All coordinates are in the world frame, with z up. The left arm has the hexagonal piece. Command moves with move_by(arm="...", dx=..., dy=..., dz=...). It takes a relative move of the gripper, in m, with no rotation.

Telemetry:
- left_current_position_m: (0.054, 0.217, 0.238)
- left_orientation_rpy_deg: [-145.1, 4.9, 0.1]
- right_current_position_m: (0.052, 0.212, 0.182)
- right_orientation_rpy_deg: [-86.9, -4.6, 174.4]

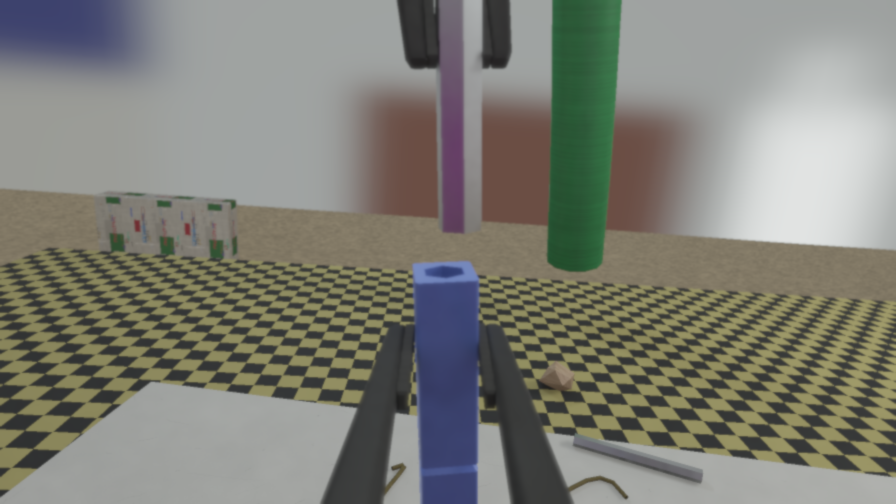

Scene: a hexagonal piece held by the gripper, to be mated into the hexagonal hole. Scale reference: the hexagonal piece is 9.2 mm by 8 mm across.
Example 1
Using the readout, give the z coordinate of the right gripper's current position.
0.182
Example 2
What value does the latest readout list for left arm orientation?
[-145.1, 4.9, 0.1]
